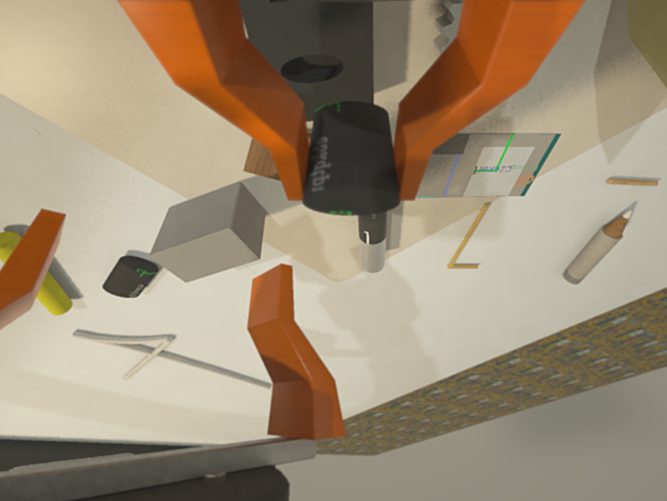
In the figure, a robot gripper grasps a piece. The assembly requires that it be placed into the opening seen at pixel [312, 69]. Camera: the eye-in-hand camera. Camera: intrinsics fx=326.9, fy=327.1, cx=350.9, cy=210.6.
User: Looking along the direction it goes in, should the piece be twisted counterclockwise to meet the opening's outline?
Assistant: Yes.

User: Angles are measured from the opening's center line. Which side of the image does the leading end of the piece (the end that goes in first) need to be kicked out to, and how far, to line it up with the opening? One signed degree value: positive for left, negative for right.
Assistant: 6°

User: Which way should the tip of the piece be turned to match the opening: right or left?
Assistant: Left

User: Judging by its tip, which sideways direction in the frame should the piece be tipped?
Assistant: Left

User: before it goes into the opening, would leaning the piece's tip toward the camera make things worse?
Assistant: yes

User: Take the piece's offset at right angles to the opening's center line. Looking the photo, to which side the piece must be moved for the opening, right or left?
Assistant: Left

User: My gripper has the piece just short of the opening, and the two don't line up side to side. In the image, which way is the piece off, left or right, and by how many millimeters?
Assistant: Right, 13.7 mm

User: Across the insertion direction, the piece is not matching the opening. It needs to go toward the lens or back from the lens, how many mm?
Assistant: Toward the lens, 3.4 mm.

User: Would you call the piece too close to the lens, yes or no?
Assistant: No
